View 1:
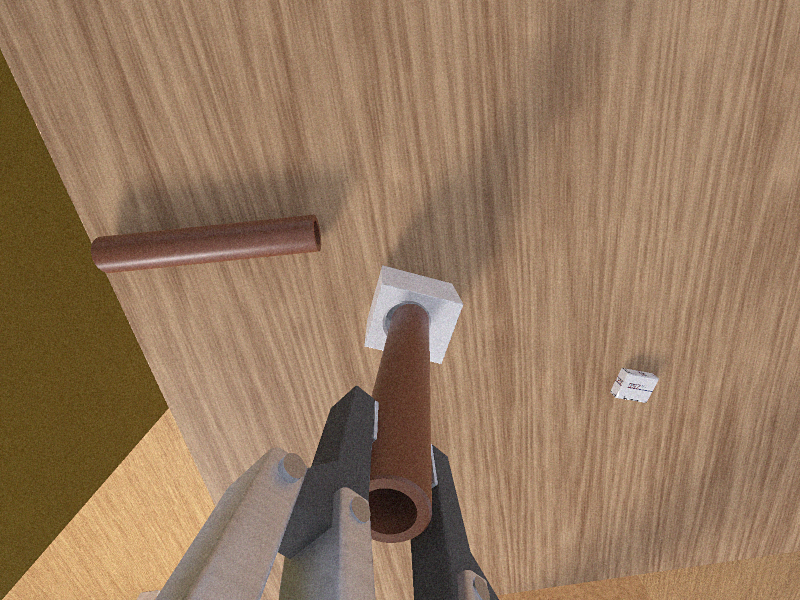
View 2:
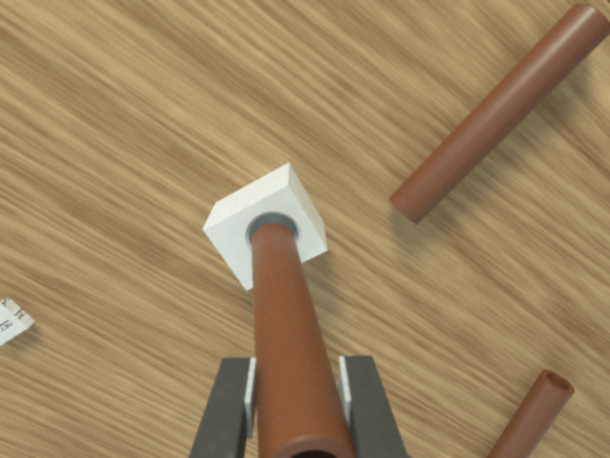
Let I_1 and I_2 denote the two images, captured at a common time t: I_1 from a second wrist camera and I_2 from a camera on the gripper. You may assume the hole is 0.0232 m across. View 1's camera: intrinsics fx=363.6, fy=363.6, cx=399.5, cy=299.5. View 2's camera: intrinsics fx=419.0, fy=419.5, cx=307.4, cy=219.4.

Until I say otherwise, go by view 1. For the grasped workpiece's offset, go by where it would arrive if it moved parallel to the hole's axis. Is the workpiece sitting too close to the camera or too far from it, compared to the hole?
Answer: Too close
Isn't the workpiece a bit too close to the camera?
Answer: Yes
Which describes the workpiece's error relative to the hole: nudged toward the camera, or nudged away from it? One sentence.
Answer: It's nudged toward the camera.
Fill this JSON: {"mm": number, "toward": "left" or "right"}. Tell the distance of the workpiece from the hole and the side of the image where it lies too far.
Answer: {"mm": 1.9, "toward": "right"}
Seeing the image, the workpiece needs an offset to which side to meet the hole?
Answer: The left
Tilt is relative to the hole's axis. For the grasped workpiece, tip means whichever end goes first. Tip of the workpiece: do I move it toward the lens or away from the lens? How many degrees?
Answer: Toward the lens, 3.6°
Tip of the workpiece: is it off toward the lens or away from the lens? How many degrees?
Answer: Away from the lens, 3.6°
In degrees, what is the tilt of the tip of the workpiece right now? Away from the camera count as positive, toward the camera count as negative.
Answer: +3.6°
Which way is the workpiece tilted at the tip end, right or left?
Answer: Right
